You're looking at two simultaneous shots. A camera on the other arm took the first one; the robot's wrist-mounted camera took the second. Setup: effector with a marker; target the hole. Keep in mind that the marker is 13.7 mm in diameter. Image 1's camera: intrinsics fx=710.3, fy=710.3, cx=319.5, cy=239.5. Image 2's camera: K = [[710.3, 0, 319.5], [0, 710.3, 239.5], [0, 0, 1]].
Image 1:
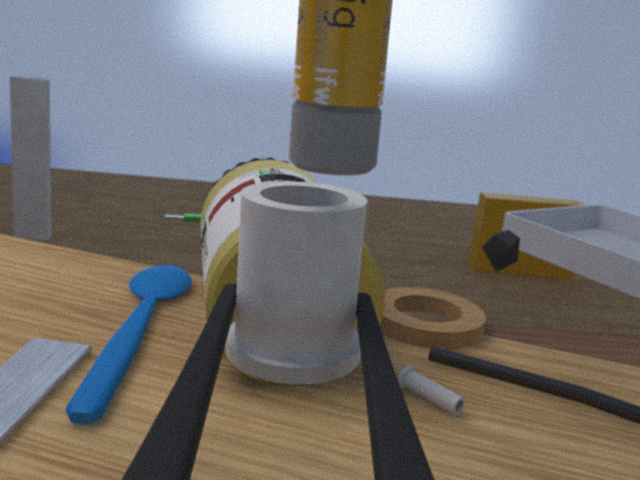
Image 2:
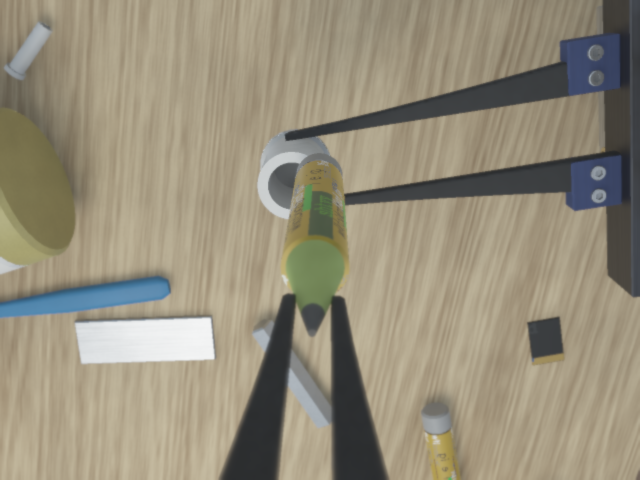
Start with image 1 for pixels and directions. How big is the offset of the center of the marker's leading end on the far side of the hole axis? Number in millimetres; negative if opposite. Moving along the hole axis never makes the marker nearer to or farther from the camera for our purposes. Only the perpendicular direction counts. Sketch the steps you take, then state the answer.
Image 1: leading end at [332, 167], hole at [304, 195]
Image 2: leading end at [319, 175], hole at [292, 186]
Let g be the gap along the axis, d the offset away from image 1's camera, and s the offset to the right in image 1
s ≈ 4.2 mm
In image 1 it looks 4.7 mm out along the axis: 0.97 g + 0.23 d = 4.7
In image 2 it looks 7.3 mm across the axis (right is positive): -0.95 d - 0.31 s = 7.3
Solving: g = 7.0 mm, d = -9.1 mm
=> -9.1
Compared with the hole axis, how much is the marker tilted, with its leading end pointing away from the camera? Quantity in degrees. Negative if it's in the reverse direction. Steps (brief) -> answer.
If it were straight, the marker would be seen about 79° from end-on
It's seen about 79° from end-on
Its tail end leans 79 - 79 = 0°
=> 0
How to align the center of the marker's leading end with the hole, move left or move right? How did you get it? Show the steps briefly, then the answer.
Leading end at [332, 167], hole at [304, 195]
Gap along the axis ≈ 6.9 mm
Pushed straight in, it lands at [328, 210]
Its miss has a component of 25.4 px right
Scale that way ≈ 6.08 px/mm
Offset = 25.4 / 6.08 = 4.2 mm
=> left
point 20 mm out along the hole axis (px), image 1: [312, 75]
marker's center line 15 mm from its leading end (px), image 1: [340, 68]
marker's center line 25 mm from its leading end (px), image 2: [318, 198]
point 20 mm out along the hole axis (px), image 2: [288, 204]
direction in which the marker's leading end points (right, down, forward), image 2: [0.01, -0.33, 0.94]
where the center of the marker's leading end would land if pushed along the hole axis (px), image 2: [319, 169]
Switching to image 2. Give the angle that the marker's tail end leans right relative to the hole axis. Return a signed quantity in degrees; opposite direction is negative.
0
